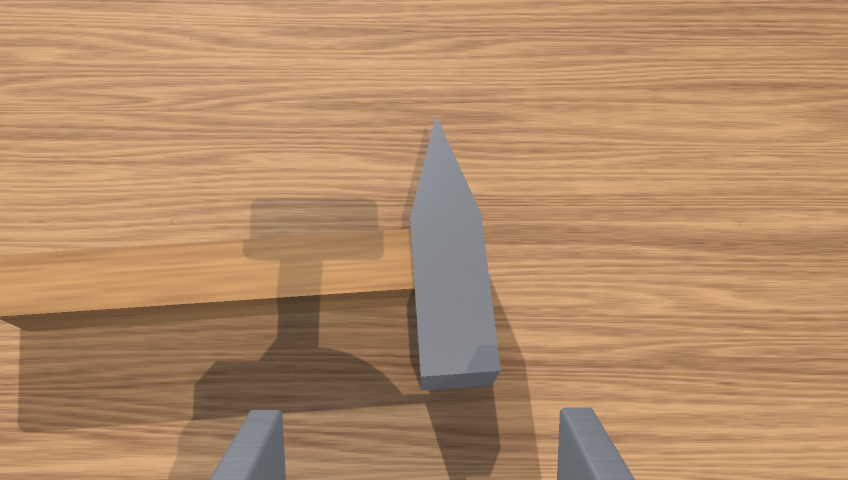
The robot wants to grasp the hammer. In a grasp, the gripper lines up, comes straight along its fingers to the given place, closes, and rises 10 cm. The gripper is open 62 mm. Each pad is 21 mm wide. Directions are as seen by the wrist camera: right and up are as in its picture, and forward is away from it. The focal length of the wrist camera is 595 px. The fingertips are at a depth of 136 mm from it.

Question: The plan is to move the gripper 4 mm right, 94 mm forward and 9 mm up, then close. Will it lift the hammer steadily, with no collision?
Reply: Yes.

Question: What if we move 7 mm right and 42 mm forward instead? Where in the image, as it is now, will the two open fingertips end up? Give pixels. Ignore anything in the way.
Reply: (340, 400) and (548, 399)

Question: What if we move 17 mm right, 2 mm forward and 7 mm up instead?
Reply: (363, 416) and (629, 414)
